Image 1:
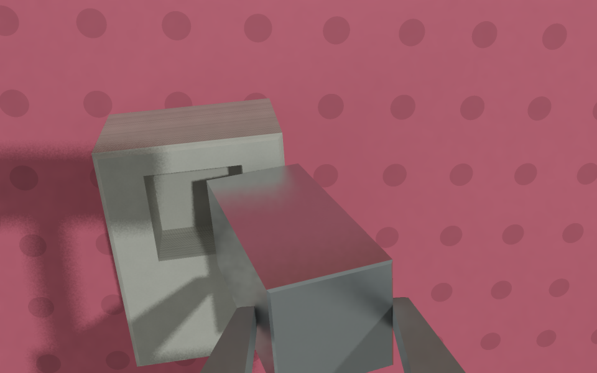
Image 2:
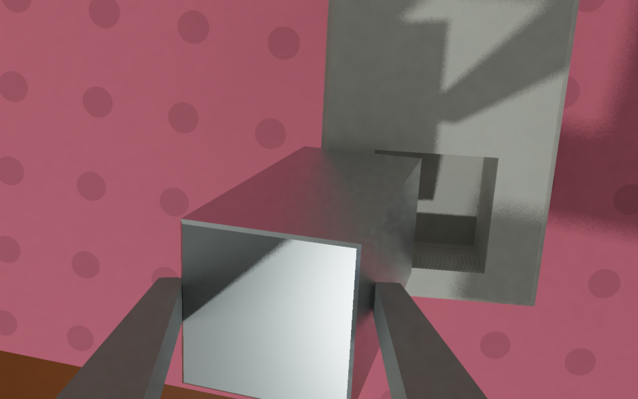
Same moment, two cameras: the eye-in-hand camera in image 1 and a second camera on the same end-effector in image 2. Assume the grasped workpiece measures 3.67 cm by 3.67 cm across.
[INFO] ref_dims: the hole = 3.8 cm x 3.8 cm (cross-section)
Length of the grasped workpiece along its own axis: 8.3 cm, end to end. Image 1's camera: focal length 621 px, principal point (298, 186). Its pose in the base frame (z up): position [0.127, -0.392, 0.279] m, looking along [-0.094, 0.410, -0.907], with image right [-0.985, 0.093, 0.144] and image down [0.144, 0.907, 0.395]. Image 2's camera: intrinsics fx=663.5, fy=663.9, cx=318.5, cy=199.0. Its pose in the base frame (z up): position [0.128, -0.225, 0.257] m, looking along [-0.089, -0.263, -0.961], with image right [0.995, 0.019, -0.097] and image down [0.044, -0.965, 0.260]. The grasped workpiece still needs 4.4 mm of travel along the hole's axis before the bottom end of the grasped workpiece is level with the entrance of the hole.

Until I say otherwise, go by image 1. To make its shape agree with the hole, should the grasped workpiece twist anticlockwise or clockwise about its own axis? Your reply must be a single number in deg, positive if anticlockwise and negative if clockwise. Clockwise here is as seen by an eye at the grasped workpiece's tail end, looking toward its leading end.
0.0
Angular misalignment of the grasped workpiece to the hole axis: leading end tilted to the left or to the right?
Left
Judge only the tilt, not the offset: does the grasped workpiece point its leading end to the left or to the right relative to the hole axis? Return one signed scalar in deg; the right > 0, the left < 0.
-10.6
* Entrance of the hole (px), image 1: (199, 214)
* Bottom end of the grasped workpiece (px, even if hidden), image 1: (257, 213)
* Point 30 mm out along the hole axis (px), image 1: (199, 251)
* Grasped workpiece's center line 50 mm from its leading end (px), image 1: (297, 274)
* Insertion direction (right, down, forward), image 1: [-0.14, -0.40, 0.91]
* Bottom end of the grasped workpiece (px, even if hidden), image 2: (358, 209)
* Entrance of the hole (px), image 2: (430, 212)
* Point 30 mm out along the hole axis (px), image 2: (437, 243)
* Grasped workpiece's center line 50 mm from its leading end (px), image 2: (312, 263)
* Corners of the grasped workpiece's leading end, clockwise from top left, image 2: (307, 148), (419, 160), (409, 269), (302, 253)
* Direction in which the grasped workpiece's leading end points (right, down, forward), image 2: [0.28, -0.25, 0.93]
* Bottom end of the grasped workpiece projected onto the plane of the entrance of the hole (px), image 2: (358, 205)
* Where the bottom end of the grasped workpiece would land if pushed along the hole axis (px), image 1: (256, 208)
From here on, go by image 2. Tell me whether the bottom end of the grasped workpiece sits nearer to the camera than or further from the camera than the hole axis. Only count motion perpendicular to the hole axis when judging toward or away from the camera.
Nearer
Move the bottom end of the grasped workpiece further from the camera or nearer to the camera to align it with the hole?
Further
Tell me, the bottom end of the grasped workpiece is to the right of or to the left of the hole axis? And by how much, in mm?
Left, 22.5 mm
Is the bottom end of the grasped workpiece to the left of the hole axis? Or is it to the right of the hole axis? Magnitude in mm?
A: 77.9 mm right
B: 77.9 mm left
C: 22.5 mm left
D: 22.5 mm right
C
